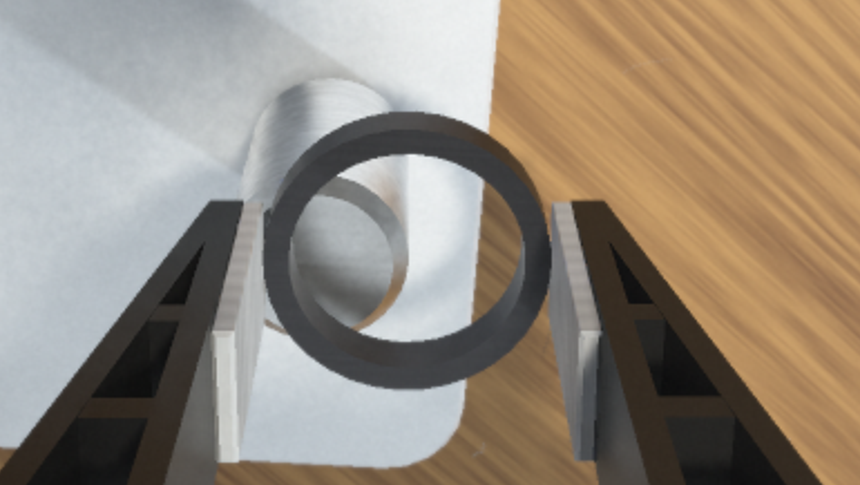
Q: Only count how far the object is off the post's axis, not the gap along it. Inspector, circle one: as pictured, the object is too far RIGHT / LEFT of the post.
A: Right
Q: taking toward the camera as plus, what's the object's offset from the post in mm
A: +6.2 mm
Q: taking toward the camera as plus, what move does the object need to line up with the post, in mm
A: -6.2 mm
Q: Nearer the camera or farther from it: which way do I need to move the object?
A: Farther from it.
